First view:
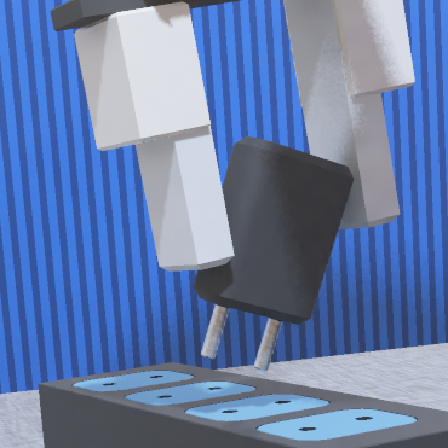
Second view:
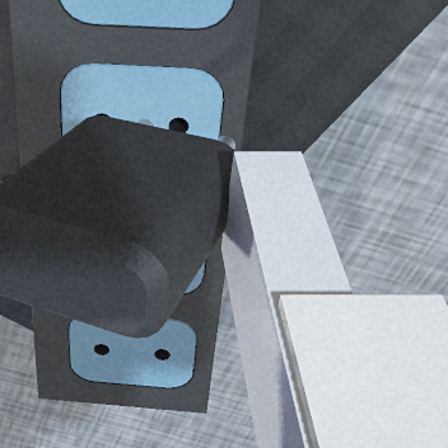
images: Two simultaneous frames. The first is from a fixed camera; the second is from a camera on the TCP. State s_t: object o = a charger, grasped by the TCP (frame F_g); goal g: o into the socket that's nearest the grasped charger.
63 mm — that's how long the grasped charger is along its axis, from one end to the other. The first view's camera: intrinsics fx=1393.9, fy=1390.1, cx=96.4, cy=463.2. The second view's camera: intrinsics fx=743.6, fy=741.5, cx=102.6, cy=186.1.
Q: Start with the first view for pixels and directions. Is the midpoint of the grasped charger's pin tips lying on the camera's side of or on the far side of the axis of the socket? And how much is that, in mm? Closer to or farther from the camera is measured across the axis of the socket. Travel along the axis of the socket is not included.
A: camera's side, 12 mm

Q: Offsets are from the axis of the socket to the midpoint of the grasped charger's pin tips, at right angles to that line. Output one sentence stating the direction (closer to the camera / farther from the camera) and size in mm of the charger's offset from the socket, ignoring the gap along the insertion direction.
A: The charger is 12 mm closer to the camera.

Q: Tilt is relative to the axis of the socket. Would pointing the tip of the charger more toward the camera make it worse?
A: Yes

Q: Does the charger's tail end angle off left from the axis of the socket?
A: no

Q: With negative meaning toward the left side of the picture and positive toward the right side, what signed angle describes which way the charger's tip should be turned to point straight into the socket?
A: +20°

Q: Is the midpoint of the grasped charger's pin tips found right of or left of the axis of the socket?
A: left

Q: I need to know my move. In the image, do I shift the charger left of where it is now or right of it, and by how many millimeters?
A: Right of it, 6 mm
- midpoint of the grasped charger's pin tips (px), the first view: (234, 363)
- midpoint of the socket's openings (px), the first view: (256, 406)
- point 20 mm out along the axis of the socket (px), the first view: (252, 341)
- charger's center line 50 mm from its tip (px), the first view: (283, 197)
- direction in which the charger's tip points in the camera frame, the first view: [-0.27, 0.95, 0.19]
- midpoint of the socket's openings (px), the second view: (140, 124)
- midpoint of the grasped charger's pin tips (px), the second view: (185, 135)
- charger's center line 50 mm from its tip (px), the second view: (87, 238)
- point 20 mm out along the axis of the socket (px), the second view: (134, 169)
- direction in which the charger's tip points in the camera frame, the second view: [0.42, -0.41, 0.81]
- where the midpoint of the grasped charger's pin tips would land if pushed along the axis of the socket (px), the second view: (186, 101)
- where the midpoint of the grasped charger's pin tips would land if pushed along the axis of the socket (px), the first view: (237, 415)

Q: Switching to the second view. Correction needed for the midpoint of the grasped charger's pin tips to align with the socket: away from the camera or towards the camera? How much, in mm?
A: away, 7 mm

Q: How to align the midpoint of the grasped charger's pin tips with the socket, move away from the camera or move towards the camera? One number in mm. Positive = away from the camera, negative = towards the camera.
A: 7
